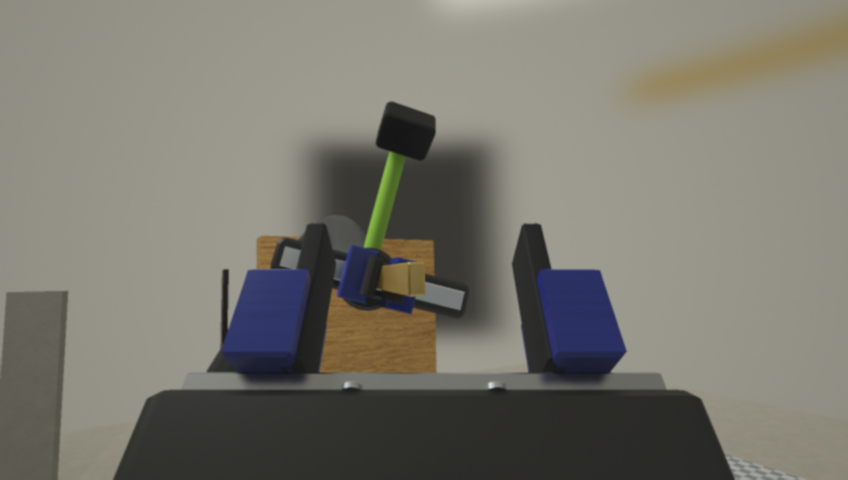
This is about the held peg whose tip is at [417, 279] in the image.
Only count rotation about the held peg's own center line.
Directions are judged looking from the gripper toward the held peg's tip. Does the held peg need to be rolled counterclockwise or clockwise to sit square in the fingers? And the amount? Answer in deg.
counterclockwise, 15 degrees
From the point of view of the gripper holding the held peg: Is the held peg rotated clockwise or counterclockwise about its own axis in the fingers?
clockwise
